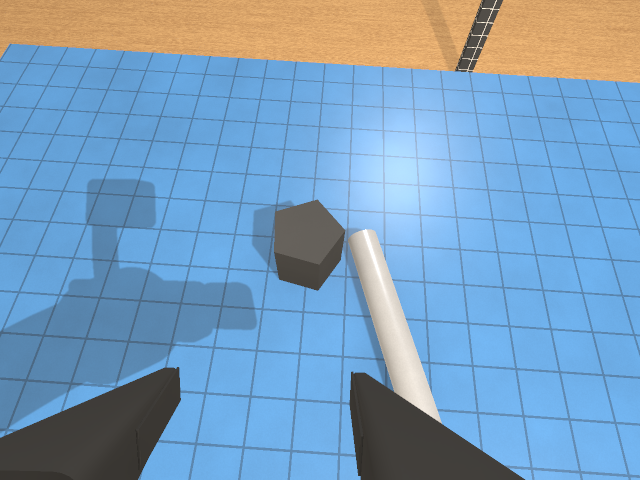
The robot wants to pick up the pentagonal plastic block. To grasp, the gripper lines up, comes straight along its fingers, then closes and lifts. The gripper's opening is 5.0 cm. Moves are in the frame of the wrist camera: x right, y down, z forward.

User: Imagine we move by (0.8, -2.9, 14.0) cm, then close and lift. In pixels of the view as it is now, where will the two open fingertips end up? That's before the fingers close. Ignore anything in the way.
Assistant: (267, 259) and (345, 262)

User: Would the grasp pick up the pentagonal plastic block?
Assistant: Yes.
